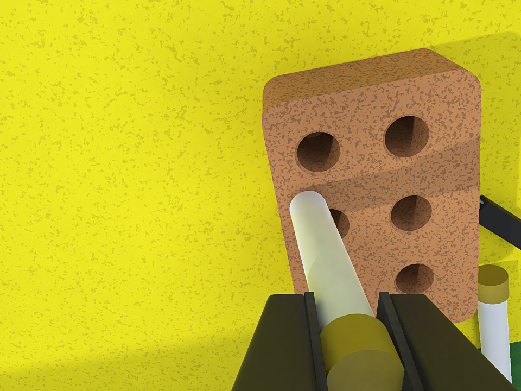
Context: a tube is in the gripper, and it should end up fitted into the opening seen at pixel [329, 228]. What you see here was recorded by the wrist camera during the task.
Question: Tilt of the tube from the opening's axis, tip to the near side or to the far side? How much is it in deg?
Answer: 3° to the far side
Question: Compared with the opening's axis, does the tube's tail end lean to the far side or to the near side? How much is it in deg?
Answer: 3° to the near side
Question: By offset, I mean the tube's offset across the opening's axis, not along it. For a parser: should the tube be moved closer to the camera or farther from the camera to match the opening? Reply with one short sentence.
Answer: It should be moved farther from the camera.
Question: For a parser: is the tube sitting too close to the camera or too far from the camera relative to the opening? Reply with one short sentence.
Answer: It is too close to the camera.
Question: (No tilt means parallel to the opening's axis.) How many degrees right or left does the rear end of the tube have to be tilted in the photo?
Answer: 4° left.
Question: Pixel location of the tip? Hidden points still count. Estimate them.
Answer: [307, 206]
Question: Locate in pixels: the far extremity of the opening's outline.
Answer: [333, 244]
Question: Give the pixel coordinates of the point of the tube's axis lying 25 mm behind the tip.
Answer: [321, 249]
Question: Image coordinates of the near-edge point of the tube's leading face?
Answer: [304, 191]
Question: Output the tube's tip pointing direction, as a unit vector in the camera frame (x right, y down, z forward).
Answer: [-0.05, -0.40, 0.92]
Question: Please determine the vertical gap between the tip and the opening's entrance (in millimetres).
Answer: 2.0
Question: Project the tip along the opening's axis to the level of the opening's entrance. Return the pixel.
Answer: [307, 203]
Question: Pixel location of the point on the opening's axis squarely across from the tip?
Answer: [330, 231]
